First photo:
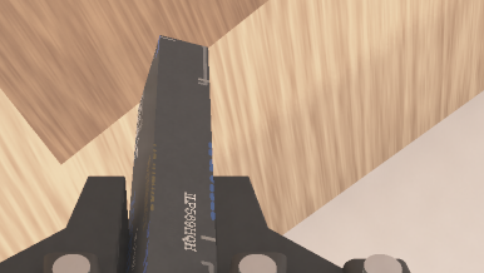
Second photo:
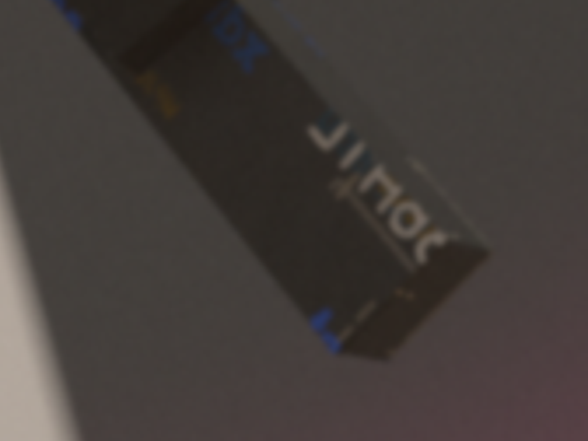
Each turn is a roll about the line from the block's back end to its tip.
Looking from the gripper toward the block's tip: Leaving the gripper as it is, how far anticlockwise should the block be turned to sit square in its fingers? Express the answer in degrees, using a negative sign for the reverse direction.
+16.0
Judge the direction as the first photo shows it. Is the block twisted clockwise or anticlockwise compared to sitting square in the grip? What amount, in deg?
16.0 deg clockwise
